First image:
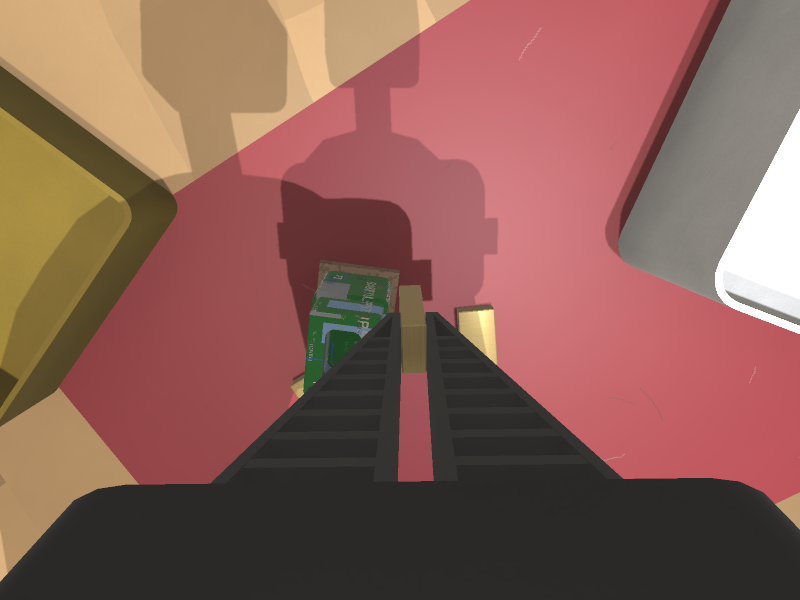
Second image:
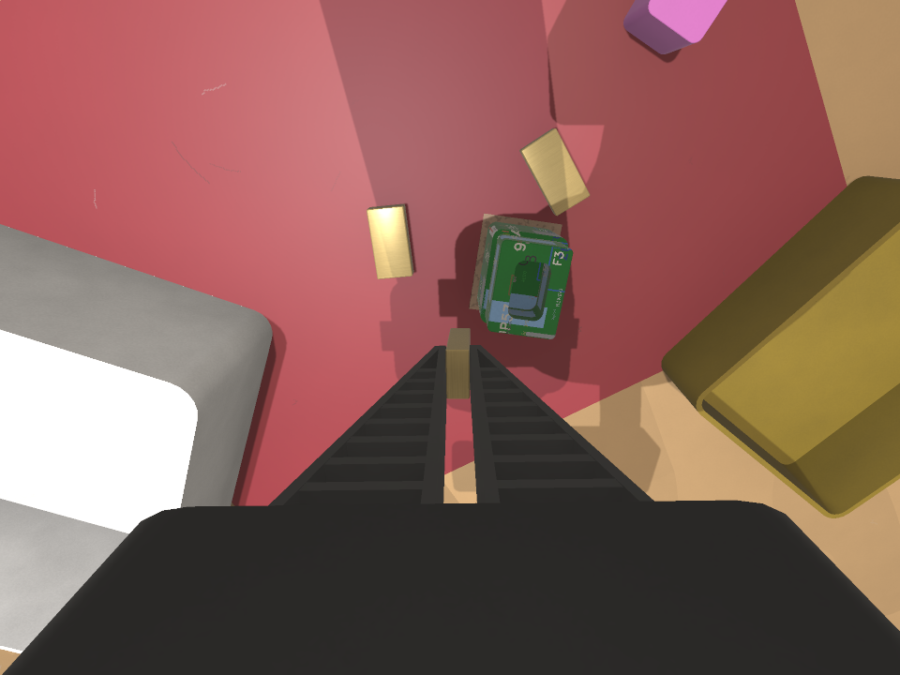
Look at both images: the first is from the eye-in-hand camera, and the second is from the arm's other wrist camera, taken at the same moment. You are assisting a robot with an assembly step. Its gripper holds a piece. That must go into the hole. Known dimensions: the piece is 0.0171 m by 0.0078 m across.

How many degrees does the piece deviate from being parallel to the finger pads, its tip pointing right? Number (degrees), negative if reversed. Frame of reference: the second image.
2
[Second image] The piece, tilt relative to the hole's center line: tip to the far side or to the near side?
far side
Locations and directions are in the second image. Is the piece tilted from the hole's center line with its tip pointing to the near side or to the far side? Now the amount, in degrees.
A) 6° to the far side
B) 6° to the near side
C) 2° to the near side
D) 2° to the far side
A
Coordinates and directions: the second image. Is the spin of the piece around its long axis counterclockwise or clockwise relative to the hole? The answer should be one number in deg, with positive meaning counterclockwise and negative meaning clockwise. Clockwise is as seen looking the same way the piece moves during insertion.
9
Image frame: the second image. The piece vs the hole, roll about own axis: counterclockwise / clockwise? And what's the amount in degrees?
counterclockwise, 9°
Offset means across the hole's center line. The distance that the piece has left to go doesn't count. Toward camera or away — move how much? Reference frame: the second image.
14.5 mm toward the camera.
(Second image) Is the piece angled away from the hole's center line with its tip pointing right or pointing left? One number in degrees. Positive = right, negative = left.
1
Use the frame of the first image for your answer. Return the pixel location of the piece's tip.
(410, 306)
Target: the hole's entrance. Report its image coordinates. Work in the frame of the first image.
(341, 358)
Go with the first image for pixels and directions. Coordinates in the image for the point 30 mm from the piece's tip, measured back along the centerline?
(413, 345)
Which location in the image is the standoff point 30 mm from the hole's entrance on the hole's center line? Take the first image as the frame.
(330, 396)
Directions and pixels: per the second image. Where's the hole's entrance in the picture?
(529, 291)
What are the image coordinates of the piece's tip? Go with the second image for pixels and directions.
(460, 348)
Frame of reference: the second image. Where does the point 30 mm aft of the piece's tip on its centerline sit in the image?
(458, 372)
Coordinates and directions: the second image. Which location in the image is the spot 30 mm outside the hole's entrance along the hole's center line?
(542, 312)
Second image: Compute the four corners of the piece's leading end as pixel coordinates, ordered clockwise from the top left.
(450, 328), (470, 327), (470, 369), (451, 369)
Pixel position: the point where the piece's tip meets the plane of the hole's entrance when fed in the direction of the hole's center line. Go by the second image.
(460, 346)
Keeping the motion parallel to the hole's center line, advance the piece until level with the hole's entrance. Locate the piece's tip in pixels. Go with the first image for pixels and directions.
(410, 303)
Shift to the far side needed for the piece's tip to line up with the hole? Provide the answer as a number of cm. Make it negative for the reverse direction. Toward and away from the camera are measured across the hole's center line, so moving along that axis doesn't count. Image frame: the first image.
2.71
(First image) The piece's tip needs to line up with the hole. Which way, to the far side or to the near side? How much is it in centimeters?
far side, 2.71 cm
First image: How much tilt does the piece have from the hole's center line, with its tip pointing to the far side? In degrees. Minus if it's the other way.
-5
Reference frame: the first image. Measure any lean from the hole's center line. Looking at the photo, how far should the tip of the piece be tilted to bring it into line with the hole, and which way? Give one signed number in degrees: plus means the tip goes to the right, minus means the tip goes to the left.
3°
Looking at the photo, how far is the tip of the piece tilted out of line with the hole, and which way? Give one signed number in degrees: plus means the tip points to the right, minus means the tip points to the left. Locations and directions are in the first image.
-3°
